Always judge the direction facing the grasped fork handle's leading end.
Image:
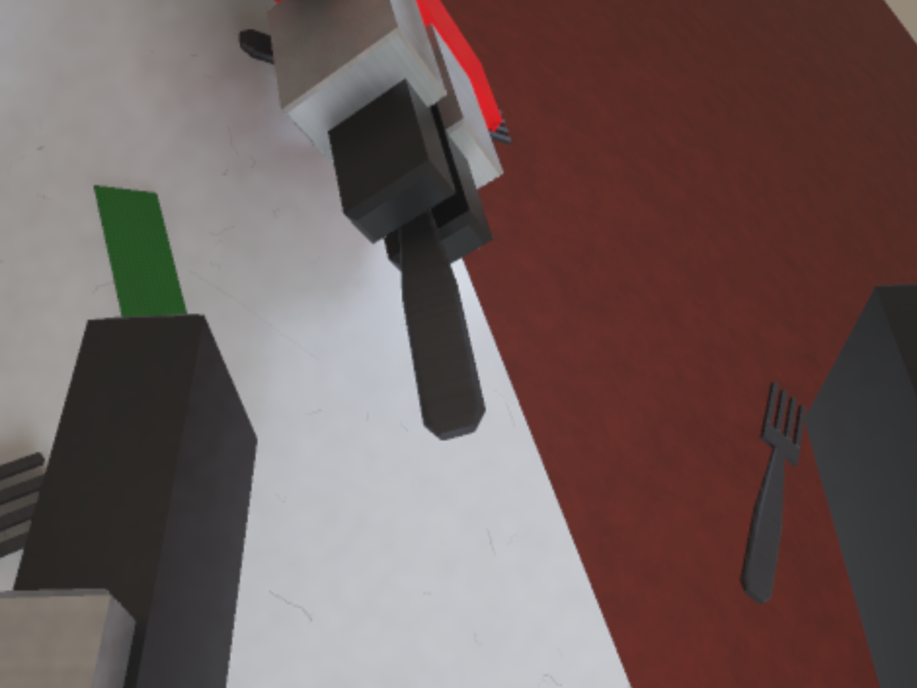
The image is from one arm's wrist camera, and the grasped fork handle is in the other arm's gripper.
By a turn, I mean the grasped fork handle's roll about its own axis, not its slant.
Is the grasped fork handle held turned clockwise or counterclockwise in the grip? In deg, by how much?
clockwise, 17°
